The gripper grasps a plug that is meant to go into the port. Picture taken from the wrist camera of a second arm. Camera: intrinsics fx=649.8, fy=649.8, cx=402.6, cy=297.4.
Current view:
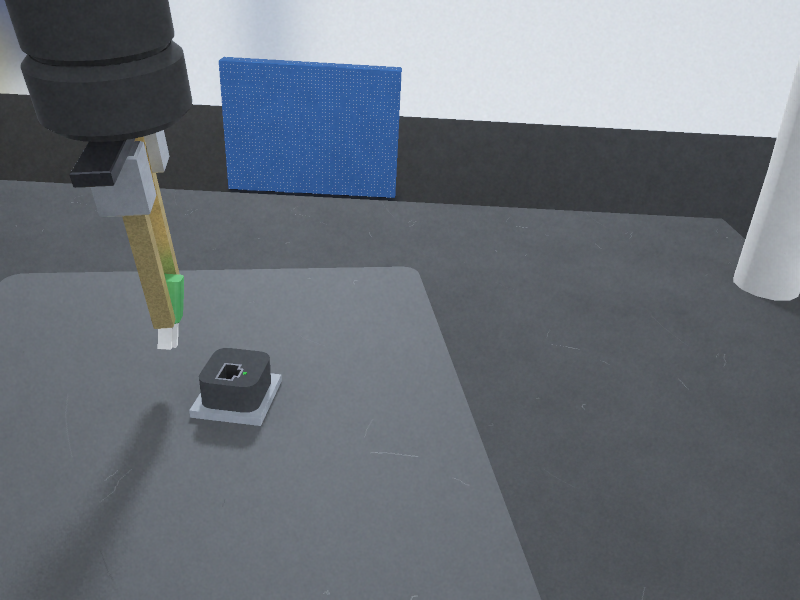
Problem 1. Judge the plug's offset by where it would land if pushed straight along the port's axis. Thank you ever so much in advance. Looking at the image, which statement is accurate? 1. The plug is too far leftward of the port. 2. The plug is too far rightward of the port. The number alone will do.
1
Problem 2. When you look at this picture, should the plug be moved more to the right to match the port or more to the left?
right
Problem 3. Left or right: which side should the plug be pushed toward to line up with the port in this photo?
right
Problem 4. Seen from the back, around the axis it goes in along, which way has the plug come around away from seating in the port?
Counterclockwise
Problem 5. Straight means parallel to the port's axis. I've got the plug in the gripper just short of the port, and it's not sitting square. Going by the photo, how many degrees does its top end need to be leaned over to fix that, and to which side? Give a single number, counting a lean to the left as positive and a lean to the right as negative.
9°
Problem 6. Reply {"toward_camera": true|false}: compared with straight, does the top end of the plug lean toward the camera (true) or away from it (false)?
{"toward_camera": false}
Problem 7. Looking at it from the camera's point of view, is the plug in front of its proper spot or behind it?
behind
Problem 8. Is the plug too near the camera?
No
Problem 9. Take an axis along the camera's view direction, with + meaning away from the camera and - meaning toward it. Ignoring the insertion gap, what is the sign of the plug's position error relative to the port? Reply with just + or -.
+
